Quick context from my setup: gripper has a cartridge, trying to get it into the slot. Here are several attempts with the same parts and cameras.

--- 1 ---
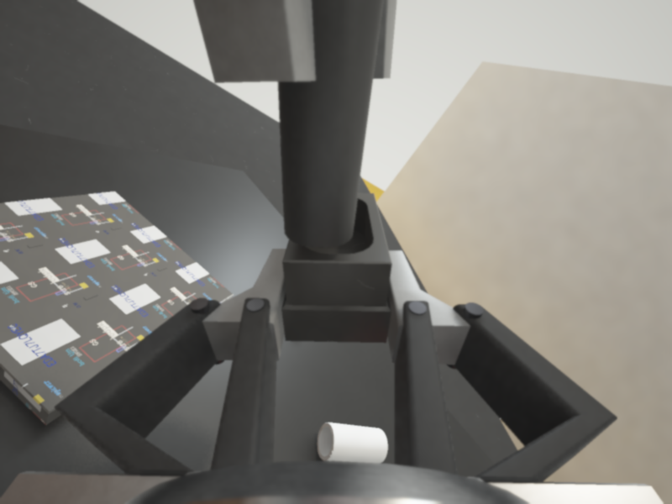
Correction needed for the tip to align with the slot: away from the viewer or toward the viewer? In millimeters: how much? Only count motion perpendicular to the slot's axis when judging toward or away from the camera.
6 mm away
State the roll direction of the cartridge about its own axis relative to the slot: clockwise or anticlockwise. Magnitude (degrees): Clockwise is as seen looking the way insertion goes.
3° anticlockwise
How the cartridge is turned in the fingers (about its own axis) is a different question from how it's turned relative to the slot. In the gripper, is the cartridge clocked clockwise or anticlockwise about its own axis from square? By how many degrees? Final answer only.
27° anticlockwise
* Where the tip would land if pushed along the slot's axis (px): (319, 227)

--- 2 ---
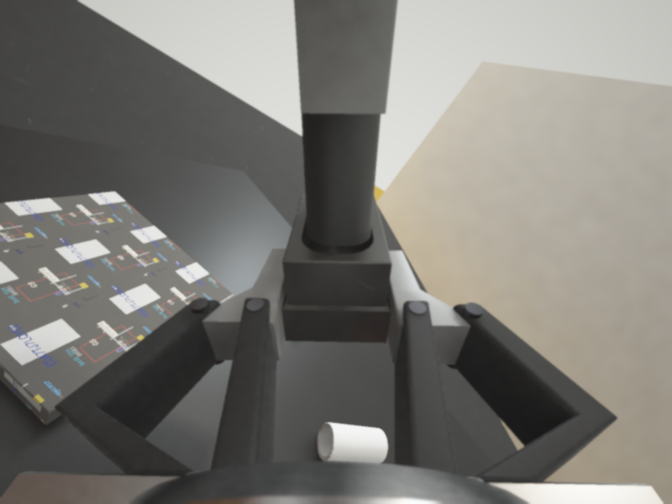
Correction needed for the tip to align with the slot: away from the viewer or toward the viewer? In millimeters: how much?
0 mm
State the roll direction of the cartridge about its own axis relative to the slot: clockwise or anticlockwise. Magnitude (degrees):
0°
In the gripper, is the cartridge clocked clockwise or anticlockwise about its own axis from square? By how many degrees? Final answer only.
0°
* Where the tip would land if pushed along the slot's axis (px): (339, 220)

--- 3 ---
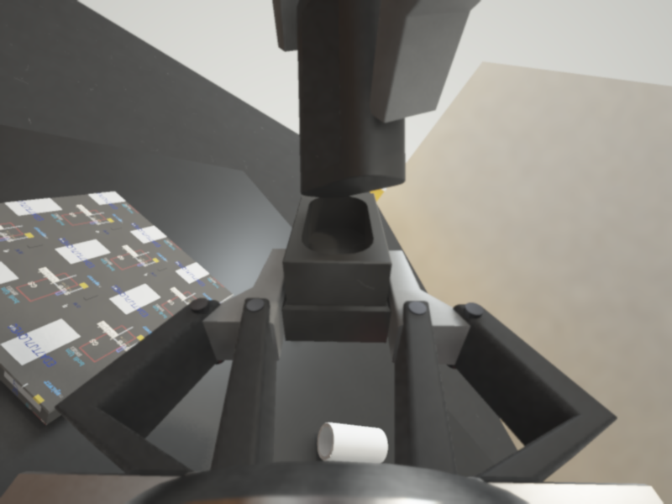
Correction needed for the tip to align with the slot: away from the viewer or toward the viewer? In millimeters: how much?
1 mm away
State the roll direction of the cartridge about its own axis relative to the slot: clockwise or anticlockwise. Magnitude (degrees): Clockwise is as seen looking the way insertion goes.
35° anticlockwise
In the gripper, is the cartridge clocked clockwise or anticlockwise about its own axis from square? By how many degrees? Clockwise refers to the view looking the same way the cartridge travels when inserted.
4° clockwise
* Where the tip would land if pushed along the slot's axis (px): (346, 221)

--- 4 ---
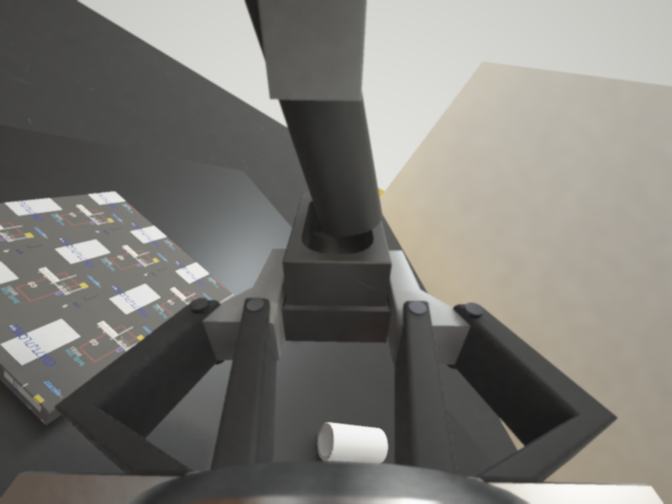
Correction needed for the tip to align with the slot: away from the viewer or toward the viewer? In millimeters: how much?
4 mm toward
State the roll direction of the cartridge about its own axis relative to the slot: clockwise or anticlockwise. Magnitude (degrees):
1° clockwise
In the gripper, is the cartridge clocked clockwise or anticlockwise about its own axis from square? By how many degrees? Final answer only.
1° clockwise
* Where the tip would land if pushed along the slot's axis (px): (350, 215)

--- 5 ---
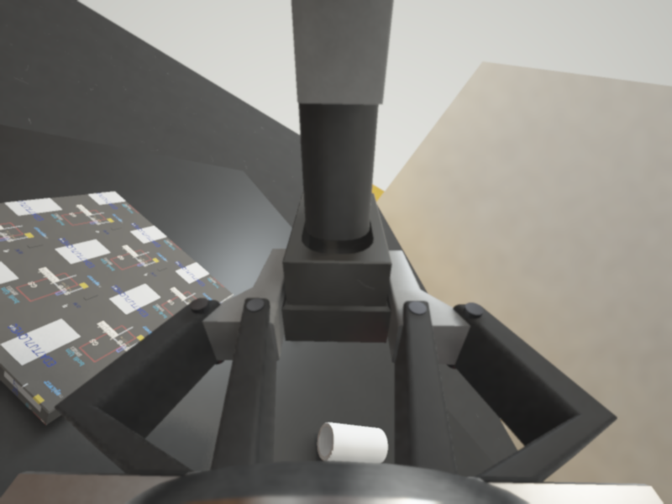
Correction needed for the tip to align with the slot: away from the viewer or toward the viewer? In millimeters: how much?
0 mm
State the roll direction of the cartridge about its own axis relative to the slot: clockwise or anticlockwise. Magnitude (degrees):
0°
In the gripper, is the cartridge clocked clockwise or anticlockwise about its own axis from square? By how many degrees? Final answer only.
0°
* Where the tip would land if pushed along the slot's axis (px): (337, 219)

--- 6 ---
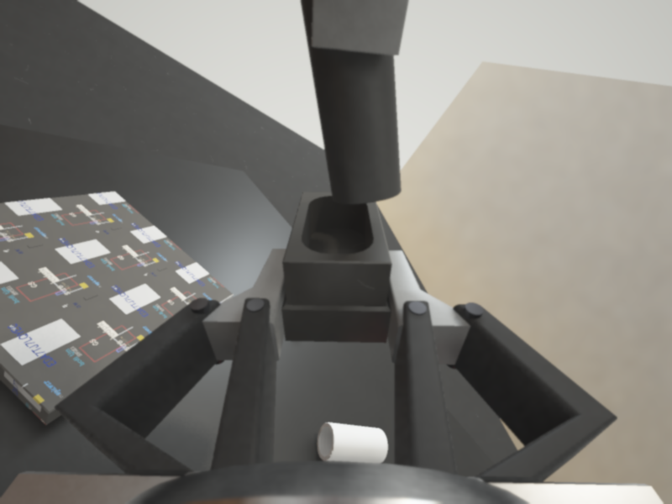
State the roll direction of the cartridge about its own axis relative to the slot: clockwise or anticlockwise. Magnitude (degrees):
1° anticlockwise
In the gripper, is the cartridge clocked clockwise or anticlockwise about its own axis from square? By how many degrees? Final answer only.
1° anticlockwise
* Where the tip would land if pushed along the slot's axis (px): (361, 220)

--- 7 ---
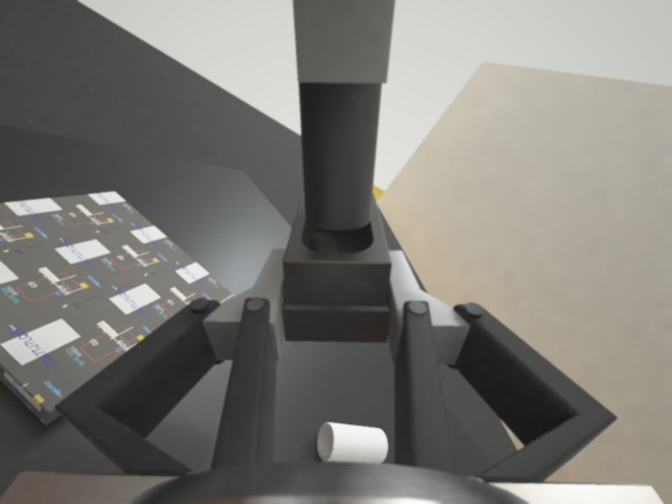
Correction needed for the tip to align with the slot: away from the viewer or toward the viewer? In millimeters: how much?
0 mm
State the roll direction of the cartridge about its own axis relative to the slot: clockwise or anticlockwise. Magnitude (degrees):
0°
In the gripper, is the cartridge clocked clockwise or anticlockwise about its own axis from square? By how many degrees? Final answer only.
0°
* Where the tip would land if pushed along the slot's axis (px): (337, 219)

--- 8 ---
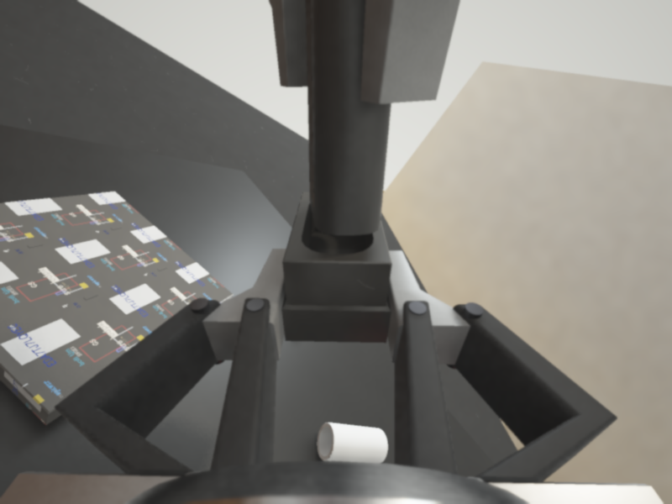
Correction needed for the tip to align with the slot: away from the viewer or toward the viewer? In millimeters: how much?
1 mm away
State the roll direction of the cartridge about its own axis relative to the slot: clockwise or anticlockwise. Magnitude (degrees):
9° anticlockwise
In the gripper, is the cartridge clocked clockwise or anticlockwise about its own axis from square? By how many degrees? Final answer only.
23° clockwise
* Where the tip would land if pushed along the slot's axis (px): (340, 221)
